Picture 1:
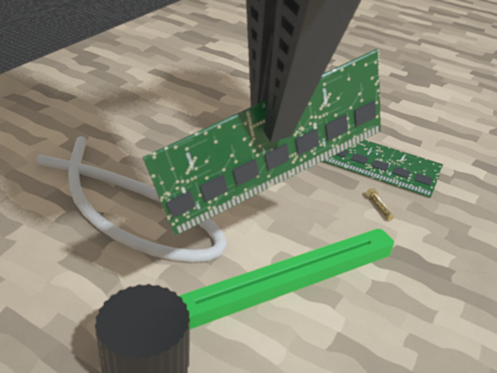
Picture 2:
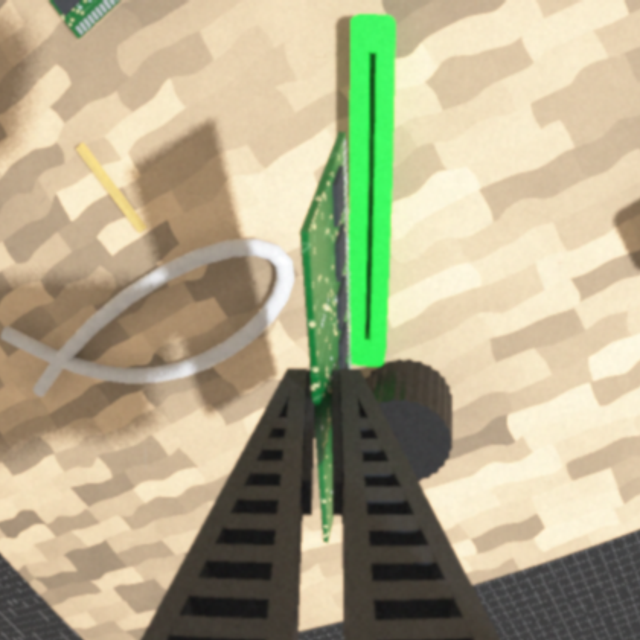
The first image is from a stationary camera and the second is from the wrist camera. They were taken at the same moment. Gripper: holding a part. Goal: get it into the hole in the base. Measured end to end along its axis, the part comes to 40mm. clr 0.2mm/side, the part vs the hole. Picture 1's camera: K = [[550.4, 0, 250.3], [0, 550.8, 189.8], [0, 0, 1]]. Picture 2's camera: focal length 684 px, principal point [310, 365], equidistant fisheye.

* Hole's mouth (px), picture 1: [289, 269]
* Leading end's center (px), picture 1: [282, 180]
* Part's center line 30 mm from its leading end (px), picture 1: [271, 122]
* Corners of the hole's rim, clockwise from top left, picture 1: [199, 298], [365, 241], [368, 243], [201, 302]
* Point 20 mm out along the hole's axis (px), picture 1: [294, 238]
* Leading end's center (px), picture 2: [347, 307]
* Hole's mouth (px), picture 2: [370, 205]
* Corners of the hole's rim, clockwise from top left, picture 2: [368, 60], [375, 60], [369, 334], [364, 334]
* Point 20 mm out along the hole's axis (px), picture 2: [363, 222]
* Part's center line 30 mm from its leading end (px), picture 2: [325, 392]
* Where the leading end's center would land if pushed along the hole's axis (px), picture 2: [369, 238]
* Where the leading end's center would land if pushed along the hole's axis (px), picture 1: [269, 276]
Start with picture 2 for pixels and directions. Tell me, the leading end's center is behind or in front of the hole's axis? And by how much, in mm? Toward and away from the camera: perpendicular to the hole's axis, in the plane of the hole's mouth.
Behind, 11.0 mm
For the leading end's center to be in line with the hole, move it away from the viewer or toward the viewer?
Toward
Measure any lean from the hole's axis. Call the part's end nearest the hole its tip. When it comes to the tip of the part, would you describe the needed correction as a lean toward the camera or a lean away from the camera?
Away
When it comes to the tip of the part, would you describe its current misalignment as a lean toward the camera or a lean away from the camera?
Toward
